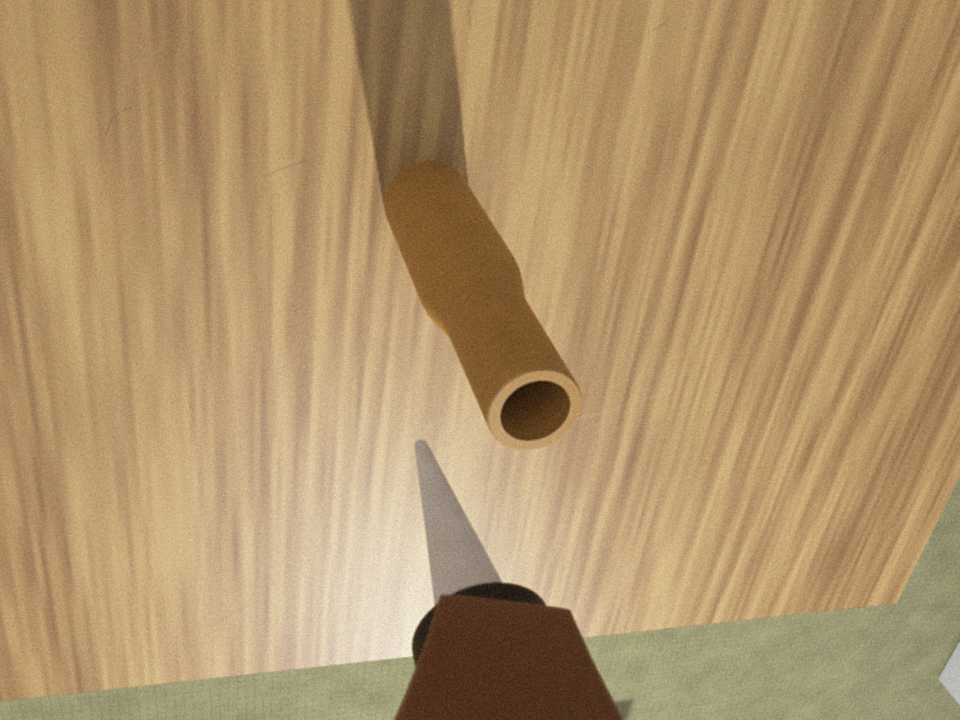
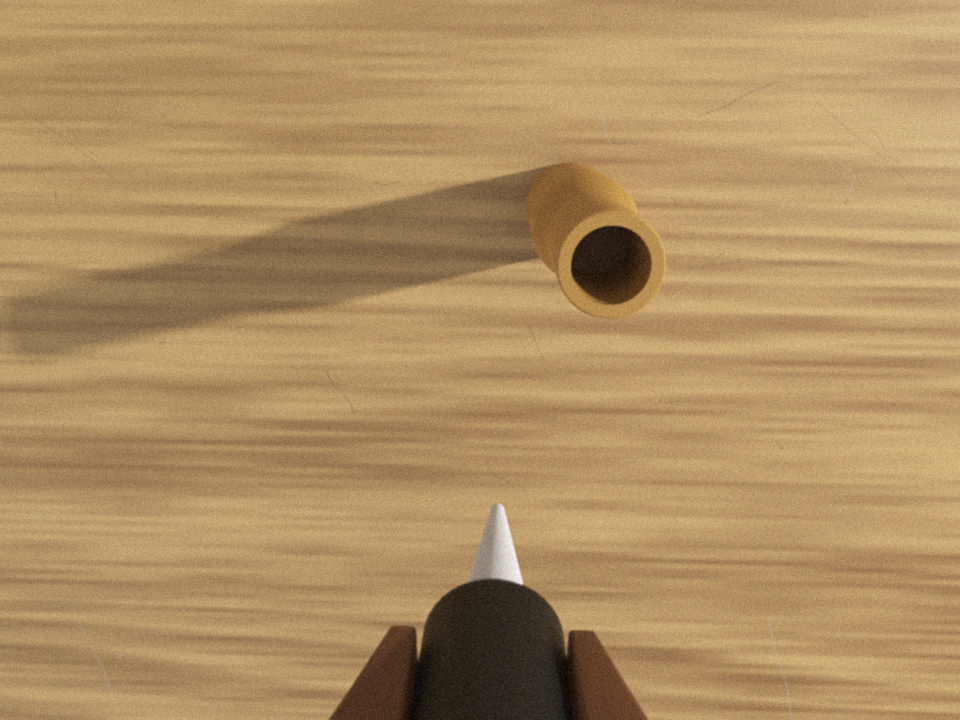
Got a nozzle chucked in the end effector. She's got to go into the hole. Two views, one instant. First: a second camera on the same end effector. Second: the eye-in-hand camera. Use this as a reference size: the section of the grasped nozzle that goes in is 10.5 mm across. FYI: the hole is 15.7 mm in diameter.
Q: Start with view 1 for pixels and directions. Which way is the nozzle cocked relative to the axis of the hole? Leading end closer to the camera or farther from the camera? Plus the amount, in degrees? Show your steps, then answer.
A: If it were straight, the nozzle would be seen about 39° from end-on
It's seen about 39° from end-on
Its rear end leans 39 - 39 = 0°
=> 0°

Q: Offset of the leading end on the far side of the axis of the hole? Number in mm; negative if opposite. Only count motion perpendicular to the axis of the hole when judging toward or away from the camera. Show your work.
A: Leading end at (420, 444), hole at (535, 411)
Gap along the axis ≈ 37.9 mm
Pushed straight in, it lands at (382, 326)
Its miss has a component of 138.1 px closer to the camera
Scale that way ≈ 4.01 px/mm
Offset = 138.1 / 4.01 = 34.4 mm
=> -34.4
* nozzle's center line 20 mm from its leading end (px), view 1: (448, 529)
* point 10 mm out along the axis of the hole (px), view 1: (549, 439)
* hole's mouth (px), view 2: (611, 265)
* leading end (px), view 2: (497, 509)
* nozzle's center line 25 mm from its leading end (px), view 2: (495, 585)
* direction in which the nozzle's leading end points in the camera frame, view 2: [0.04, -0.26, 0.96]
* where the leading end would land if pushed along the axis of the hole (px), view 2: (499, 431)
